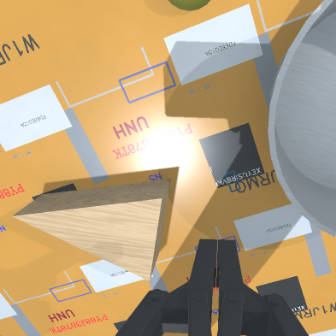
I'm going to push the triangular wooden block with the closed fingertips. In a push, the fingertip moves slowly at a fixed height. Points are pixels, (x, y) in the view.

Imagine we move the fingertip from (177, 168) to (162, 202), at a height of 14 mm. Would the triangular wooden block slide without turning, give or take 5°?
No.
